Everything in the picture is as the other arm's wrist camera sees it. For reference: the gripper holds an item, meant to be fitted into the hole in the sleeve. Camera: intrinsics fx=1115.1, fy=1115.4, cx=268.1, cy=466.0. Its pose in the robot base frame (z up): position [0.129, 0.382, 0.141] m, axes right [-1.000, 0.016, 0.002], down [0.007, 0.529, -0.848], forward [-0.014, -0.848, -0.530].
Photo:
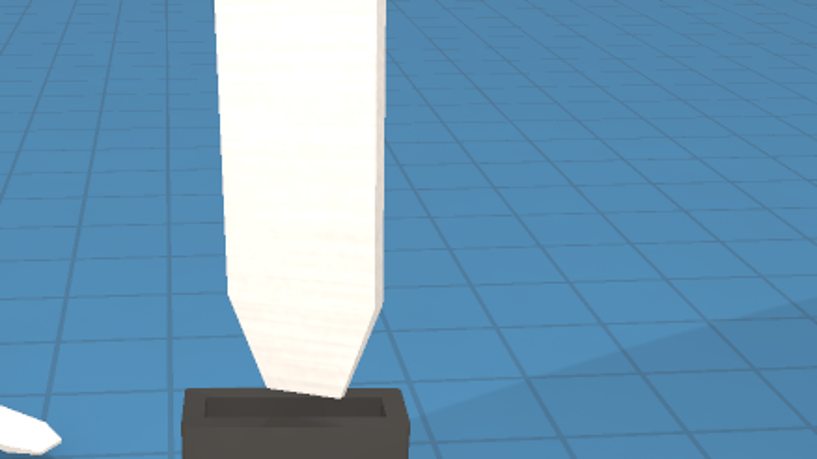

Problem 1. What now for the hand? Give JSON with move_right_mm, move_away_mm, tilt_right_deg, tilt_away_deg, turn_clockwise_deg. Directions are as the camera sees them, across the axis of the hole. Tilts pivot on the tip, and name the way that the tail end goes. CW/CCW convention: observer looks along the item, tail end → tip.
{"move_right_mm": -0.9, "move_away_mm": 1.5, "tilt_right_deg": 2, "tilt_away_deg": -6, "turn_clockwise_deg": -28}
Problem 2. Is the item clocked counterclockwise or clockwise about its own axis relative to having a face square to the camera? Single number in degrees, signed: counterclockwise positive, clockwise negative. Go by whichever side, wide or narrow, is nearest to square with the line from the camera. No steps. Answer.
-26
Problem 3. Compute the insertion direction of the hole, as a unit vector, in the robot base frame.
[0.01, 0.05, -1.00]
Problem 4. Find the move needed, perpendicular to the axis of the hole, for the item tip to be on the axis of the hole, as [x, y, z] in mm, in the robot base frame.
[0.8, -1.5, -0.1]
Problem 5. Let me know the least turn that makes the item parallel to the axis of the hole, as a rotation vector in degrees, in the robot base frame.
[-6, -2, 0]
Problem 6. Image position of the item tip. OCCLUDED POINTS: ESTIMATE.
[305, 391]
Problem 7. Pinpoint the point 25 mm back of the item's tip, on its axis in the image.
[299, 80]
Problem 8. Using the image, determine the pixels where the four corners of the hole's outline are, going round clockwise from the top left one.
[205, 397], [381, 396], [386, 417], [204, 417]
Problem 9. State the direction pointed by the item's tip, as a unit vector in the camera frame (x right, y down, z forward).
[0.03, 0.92, 0.40]
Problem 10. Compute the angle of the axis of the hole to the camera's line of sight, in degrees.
64 degrees
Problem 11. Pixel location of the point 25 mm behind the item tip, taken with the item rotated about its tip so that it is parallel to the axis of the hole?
[313, 84]
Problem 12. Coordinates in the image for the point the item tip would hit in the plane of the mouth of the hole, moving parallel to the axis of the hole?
[304, 415]
